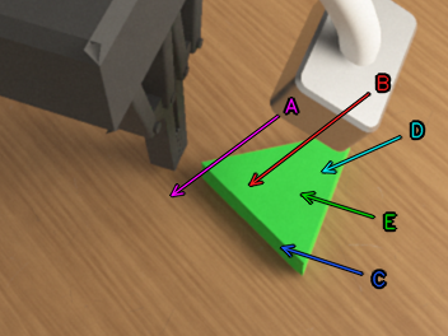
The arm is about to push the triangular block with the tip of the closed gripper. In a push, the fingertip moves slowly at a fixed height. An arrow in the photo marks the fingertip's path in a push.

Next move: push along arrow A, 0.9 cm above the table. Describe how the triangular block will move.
It slides, and turns counterclockwise by about 20° (seen from above).
